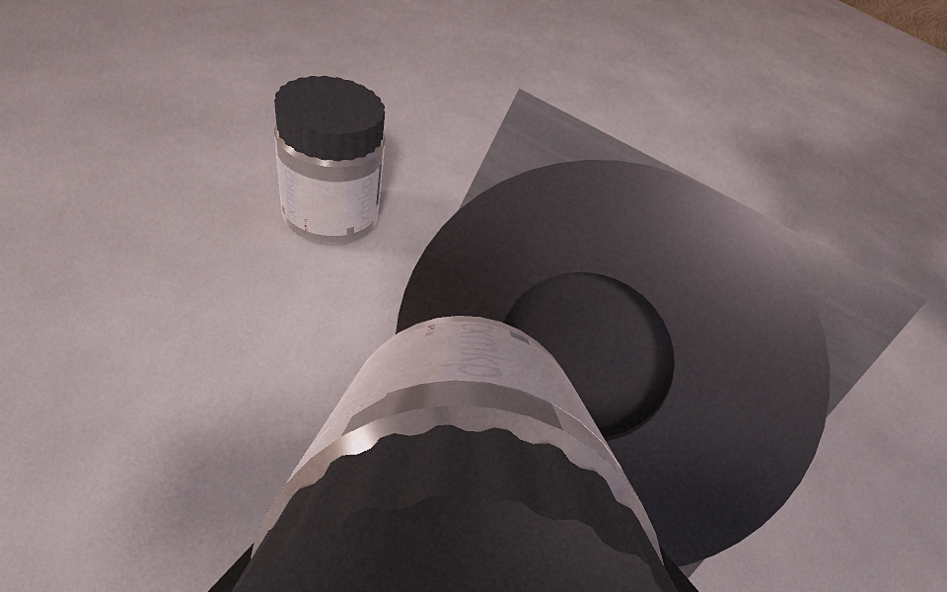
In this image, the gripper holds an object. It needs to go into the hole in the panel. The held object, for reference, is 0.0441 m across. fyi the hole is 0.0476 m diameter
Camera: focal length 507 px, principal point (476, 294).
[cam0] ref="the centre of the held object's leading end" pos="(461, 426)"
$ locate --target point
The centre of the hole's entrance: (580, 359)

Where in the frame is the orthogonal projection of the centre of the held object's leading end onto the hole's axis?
(541, 432)

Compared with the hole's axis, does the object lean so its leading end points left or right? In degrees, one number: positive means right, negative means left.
-21

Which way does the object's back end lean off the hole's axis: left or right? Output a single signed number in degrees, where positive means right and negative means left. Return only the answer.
+21

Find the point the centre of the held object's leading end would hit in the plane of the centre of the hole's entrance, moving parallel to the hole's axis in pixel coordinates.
(525, 358)

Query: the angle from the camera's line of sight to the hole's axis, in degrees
17

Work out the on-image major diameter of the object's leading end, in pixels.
209

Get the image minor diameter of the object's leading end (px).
196

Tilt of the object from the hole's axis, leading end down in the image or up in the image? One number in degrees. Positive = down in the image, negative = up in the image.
-1

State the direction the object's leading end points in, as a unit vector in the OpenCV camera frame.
[-0.02, -0.17, 0.99]

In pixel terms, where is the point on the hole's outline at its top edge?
(583, 272)

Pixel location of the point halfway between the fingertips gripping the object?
(459, 550)

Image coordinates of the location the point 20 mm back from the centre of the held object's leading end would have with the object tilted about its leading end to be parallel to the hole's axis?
(415, 477)

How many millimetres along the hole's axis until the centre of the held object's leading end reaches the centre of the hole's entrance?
49.8 mm

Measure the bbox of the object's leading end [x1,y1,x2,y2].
[356, 324, 565, 521]

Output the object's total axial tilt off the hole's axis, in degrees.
21

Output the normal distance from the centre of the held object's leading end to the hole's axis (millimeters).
15.4
